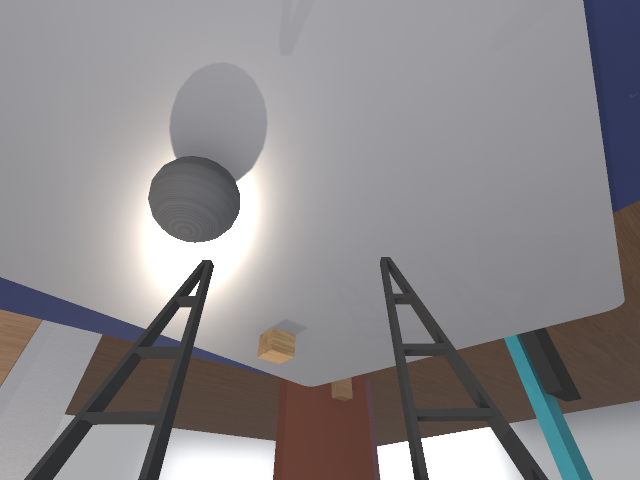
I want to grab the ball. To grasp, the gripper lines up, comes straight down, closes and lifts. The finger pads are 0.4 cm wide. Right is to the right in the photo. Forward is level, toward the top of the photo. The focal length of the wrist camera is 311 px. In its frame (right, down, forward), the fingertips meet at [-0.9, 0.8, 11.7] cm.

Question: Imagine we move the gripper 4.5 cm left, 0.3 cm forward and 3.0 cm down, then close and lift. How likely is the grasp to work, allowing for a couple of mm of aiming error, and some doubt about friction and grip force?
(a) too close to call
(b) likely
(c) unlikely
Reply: b
